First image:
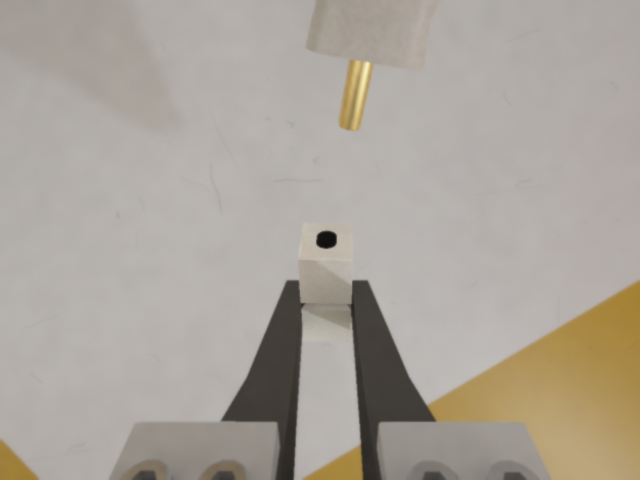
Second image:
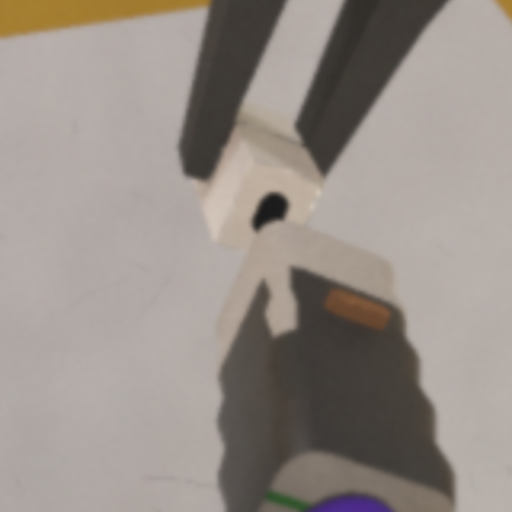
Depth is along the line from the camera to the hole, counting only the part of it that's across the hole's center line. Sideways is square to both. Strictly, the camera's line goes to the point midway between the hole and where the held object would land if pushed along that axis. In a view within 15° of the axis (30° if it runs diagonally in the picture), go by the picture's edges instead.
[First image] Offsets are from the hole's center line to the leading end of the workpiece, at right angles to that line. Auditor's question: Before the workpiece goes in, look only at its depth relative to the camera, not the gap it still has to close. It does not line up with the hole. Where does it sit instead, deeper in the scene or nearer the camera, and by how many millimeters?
Nearer the camera, 4.9 mm
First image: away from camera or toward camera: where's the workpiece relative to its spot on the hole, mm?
toward camera, 4.9 mm
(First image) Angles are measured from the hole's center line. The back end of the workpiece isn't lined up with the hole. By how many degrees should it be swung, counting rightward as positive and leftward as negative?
-9.6°
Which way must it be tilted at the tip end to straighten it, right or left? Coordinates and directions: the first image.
right
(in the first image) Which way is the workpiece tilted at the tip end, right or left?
Left
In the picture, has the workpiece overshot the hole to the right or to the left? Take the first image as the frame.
It has overshot to the right.
